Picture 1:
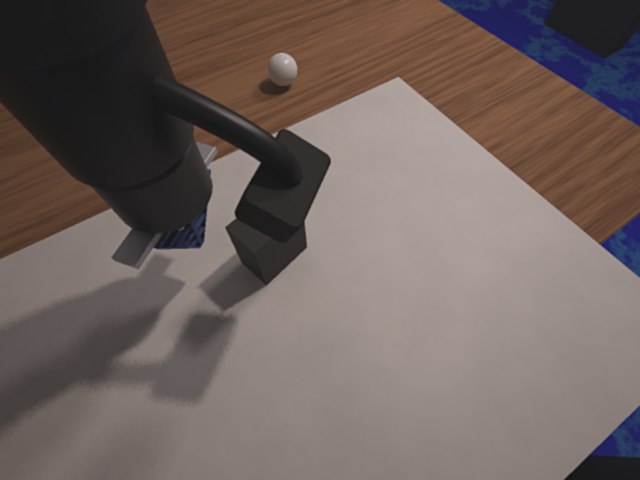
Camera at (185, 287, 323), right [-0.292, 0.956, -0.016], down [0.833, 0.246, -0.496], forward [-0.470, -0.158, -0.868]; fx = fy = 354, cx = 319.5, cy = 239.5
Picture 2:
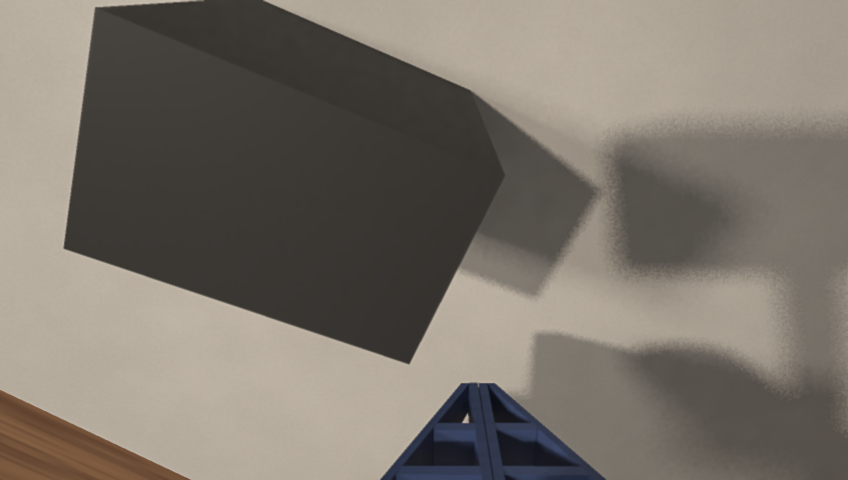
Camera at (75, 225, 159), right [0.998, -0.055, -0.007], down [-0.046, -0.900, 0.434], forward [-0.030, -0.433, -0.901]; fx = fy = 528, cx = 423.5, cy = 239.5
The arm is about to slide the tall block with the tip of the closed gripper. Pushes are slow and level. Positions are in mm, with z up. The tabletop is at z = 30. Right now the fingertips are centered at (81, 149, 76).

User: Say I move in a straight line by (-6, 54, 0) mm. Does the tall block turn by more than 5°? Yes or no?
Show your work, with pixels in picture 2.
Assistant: The push goes from (477, 397) to (435, 142).
In picture 2, it goes mostly up.
The center of mass is at (319, 149). Projected to the push's height, it's at (303, 173).
The push's line passes right of the center of mass.
Pushing up, right of the center of mass, turns it counterclockwise.
Answer: Yes
